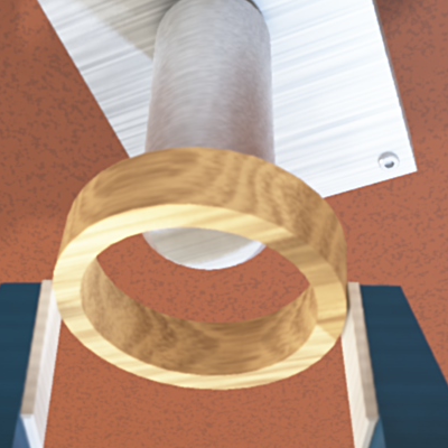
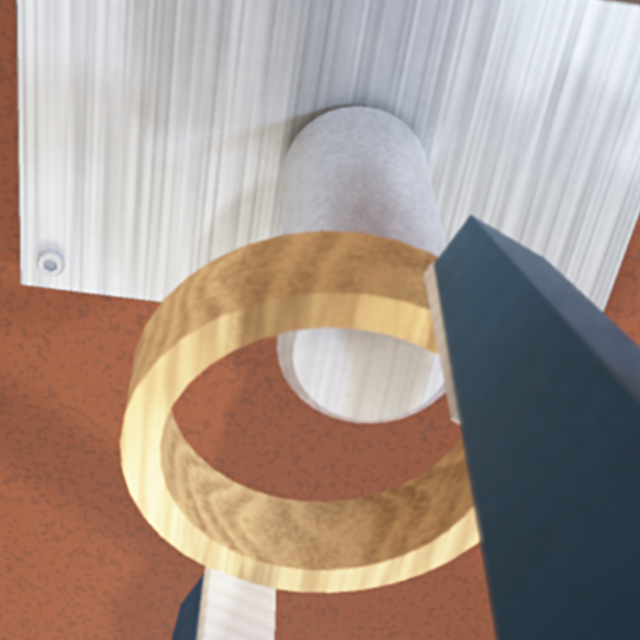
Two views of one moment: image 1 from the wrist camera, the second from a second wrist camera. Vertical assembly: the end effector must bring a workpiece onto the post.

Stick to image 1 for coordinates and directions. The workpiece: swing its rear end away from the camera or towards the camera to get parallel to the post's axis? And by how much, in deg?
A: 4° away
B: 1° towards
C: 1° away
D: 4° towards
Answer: D
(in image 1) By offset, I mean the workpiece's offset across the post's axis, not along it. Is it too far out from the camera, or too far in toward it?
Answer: Too far in toward the camera, 7 mm.
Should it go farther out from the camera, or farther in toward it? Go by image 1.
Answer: Farther out from the camera, 7 mm.
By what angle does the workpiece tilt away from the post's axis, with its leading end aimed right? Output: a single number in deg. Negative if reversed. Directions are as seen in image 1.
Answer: 4
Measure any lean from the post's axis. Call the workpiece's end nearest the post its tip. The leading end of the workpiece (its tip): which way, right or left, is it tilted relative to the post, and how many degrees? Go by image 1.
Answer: Right, 4°
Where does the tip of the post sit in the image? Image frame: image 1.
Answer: (207, 228)
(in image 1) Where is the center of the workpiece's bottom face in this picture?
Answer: (205, 253)
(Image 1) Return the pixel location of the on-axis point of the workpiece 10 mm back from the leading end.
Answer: (198, 306)
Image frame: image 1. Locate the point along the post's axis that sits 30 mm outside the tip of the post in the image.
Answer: (203, 373)
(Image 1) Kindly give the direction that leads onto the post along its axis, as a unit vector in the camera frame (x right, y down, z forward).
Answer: [0.03, -0.80, 0.60]
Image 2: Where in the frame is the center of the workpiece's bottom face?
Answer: (324, 394)
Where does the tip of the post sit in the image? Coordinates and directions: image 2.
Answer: (372, 355)
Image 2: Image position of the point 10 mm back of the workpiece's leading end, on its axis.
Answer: (327, 457)
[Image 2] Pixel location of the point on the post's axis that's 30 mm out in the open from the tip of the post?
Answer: (389, 523)
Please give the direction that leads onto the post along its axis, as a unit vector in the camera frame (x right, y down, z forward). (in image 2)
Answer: [0.00, -0.59, 0.81]
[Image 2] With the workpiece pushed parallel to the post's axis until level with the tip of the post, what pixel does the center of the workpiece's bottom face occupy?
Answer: (322, 331)
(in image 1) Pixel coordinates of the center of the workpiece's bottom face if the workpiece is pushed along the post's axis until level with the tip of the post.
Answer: (206, 195)
